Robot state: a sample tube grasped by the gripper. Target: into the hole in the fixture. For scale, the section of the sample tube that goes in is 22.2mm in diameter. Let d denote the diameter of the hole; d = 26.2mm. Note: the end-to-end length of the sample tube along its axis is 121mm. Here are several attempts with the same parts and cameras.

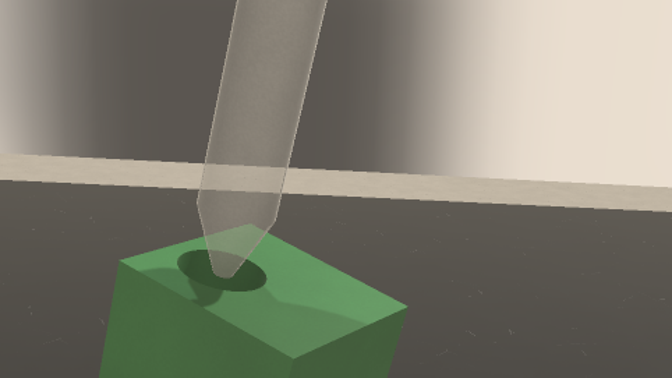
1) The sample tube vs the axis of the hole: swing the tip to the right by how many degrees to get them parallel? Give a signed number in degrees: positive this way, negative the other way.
0

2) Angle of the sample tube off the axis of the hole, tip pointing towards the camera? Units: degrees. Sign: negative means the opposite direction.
0
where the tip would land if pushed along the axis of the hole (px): (221, 278)

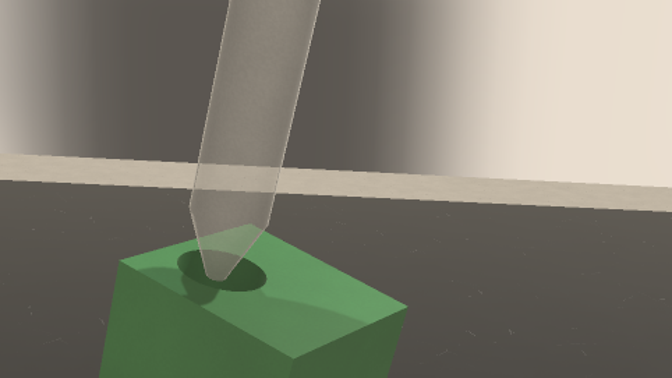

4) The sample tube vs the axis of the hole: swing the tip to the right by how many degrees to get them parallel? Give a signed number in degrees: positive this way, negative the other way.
0

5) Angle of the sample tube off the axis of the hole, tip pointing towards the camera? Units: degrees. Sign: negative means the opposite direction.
-2

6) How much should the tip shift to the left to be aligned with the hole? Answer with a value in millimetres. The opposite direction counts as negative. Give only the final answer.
-1
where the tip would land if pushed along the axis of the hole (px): (215, 277)

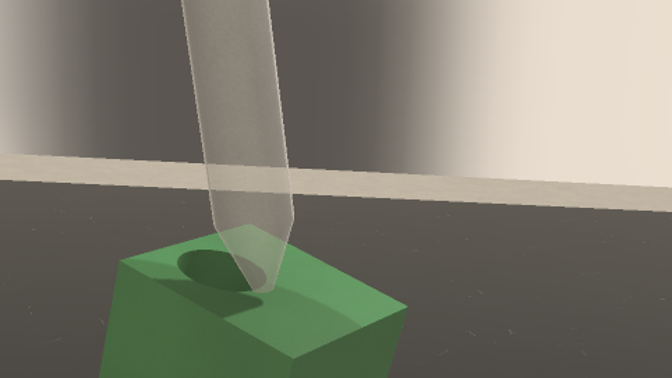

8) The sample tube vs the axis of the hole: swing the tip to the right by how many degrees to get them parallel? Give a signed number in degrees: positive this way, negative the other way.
-20

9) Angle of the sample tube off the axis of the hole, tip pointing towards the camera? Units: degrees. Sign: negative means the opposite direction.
9

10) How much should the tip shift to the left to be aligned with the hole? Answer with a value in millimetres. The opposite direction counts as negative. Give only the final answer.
13
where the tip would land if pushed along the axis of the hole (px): (261, 300)

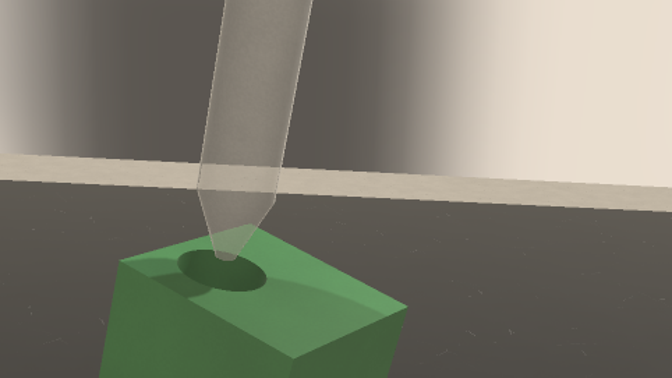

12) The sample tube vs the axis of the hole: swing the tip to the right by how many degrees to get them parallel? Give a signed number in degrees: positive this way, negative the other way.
-2

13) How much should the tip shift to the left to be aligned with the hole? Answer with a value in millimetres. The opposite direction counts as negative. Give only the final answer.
0
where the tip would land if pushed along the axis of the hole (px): (222, 268)

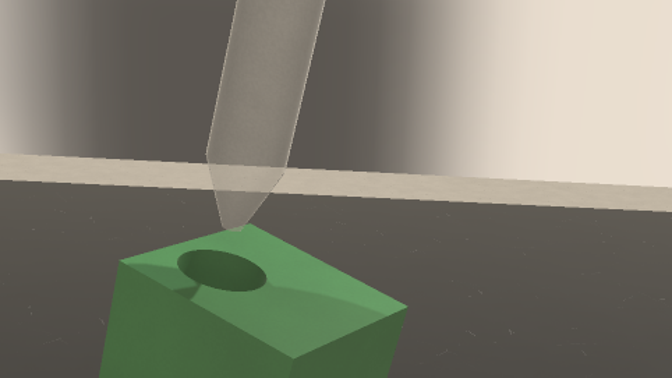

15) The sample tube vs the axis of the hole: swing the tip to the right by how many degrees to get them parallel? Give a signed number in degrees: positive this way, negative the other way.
0

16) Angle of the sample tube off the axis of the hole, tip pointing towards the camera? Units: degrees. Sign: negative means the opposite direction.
0

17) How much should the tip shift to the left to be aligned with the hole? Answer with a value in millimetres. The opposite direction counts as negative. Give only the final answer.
0
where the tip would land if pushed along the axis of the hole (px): (222, 270)

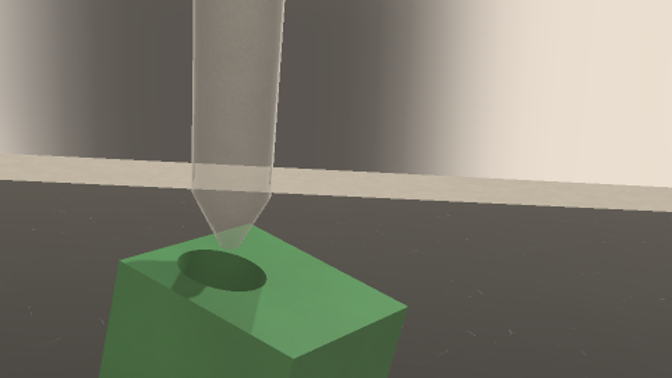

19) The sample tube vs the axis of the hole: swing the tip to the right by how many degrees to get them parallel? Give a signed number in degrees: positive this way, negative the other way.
-7

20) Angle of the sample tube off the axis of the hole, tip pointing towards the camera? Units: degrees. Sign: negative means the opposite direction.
-17

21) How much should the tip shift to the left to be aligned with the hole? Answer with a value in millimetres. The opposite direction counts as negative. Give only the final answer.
0
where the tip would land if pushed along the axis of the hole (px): (225, 263)

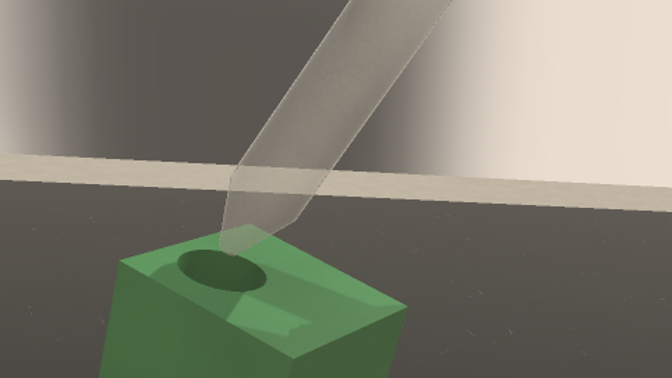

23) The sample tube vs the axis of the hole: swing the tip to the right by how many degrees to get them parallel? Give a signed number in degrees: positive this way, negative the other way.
20

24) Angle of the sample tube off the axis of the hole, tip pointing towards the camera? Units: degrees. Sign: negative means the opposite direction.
0

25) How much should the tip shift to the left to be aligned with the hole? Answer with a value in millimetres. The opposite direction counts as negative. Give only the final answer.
0
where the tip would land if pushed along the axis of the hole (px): (223, 265)
